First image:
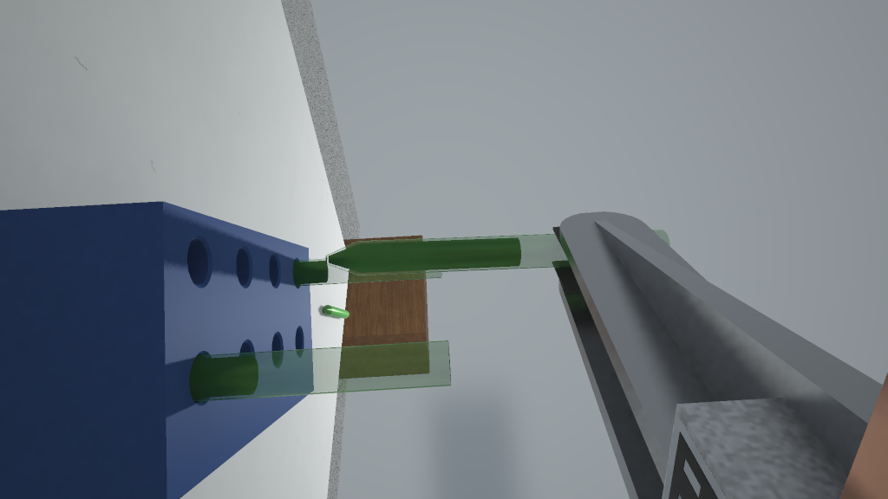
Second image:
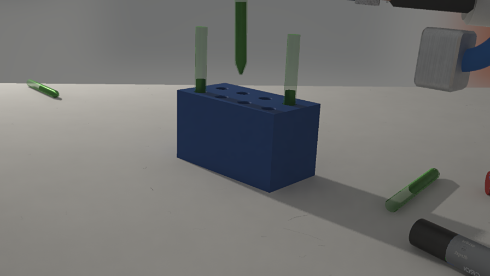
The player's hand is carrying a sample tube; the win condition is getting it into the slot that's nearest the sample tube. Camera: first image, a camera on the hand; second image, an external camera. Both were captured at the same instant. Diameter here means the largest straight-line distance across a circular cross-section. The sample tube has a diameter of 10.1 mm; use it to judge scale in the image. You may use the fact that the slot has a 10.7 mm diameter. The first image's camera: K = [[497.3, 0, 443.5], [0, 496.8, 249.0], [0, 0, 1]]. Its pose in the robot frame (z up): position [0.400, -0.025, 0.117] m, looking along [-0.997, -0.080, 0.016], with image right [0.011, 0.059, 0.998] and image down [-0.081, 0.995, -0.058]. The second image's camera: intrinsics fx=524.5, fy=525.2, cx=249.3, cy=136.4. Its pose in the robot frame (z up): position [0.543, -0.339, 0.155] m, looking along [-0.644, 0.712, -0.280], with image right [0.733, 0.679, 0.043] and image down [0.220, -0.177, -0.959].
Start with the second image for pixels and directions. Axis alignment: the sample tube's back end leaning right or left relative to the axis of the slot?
left
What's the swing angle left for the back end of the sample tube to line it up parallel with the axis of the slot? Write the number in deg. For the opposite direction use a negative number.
-2
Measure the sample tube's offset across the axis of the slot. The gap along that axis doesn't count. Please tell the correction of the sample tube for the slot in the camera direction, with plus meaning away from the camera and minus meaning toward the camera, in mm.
-1.7 mm
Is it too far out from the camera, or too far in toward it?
Too far out from the camera, 1.7 mm.
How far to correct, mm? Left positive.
-3.4 mm
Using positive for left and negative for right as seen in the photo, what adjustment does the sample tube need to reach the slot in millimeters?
-3.4 mm
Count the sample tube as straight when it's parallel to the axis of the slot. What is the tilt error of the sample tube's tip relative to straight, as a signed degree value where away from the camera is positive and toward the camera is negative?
-3°
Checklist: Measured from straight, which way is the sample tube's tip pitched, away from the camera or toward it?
The tip is pitched 3° toward the camera.
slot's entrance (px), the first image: (244, 267)
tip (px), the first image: (326, 259)
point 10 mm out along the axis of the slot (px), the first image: (280, 265)
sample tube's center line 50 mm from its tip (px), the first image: (496, 252)
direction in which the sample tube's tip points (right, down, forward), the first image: [-1.00, 0.04, -0.08]
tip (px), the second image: (240, 74)
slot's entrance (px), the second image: (244, 102)
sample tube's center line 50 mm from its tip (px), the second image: (240, 10)
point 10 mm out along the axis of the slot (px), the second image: (244, 90)
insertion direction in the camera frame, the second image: [-0.04, 0.96, 0.28]
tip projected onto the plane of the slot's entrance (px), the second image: (239, 101)
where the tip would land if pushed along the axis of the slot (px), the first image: (249, 264)
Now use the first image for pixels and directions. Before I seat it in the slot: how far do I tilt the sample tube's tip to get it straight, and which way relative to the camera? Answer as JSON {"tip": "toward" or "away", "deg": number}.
{"tip": "away", "deg": 4}
